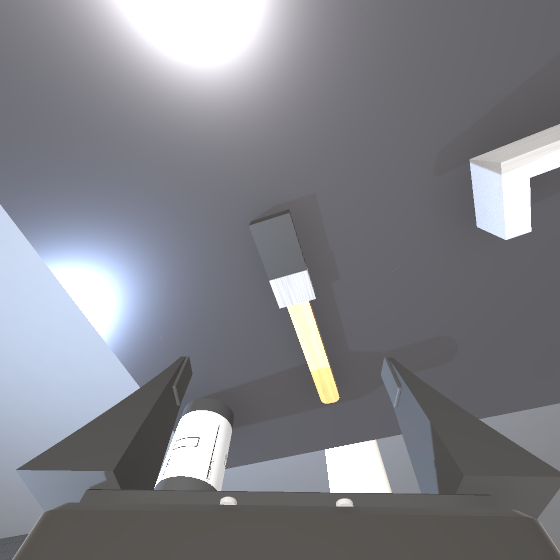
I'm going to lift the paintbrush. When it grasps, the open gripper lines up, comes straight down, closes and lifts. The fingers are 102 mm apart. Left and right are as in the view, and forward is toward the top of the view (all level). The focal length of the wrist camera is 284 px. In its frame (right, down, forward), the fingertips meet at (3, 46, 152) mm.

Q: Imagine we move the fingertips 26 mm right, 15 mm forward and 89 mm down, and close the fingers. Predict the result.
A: It's held firmly, and lifts cleanly.
